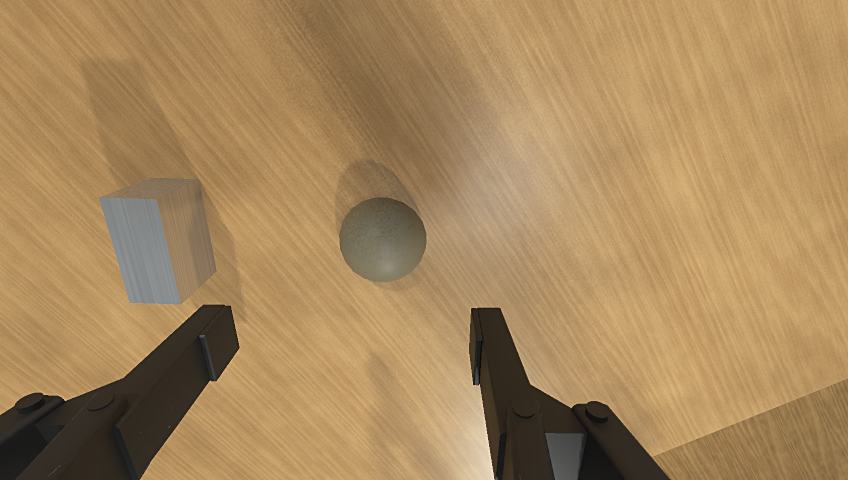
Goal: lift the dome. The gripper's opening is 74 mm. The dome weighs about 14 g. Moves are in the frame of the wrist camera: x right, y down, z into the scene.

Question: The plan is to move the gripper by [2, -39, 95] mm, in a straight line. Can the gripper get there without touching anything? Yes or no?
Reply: No

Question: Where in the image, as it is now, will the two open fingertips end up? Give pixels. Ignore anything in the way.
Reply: [319, 218] and [454, 219]

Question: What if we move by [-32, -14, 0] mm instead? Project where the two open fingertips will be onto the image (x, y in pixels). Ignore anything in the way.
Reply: [136, 283] and [368, 285]

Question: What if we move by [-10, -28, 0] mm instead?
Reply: [204, 239] and [437, 241]

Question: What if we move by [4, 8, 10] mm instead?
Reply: [261, 342] and [478, 345]

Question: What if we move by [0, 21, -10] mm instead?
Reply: [220, 404] and [473, 408]

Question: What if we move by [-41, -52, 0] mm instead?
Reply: [107, 163] and [339, 164]

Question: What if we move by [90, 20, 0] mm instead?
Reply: [519, 390] and [756, 393]

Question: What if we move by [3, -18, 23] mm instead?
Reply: [272, 265] and [471, 266]

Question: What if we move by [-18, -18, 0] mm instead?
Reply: [178, 269] and [411, 271]
